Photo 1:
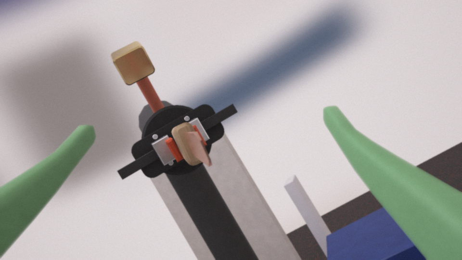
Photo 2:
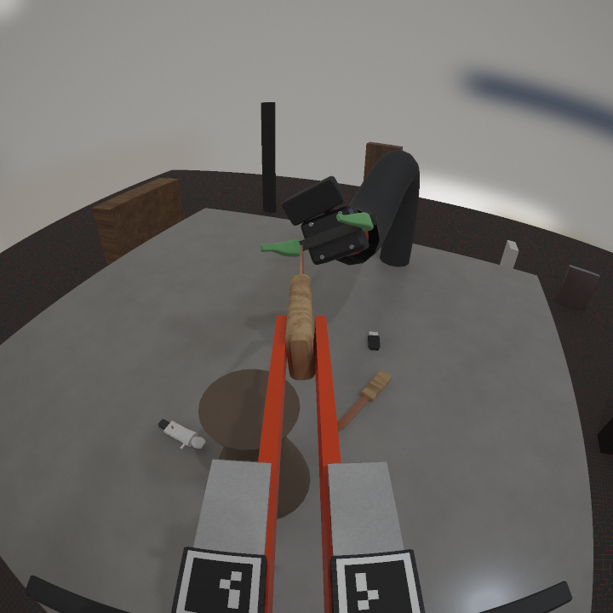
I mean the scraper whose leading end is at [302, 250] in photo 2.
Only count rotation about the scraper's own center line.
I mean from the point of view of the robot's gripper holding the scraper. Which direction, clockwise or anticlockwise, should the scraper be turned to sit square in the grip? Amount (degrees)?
clockwise, 6°
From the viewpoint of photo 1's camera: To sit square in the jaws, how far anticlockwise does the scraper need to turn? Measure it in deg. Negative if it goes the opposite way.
6
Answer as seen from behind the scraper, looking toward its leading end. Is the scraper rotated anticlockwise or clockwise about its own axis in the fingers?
anticlockwise
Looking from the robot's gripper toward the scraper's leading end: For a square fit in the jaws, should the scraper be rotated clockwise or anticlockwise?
clockwise
